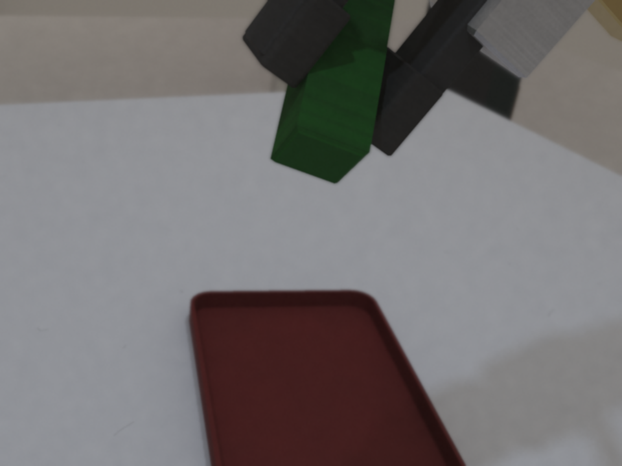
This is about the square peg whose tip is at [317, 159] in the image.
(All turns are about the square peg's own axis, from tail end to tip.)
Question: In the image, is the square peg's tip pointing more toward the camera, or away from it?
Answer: Toward
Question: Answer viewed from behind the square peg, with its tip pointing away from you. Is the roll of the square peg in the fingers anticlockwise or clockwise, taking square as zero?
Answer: Clockwise
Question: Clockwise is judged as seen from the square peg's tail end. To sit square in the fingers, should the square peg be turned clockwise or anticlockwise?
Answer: Anticlockwise
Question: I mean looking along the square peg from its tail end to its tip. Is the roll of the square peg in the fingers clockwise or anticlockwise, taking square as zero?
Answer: Clockwise
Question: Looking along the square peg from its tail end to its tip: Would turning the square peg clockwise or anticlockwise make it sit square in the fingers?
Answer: Anticlockwise
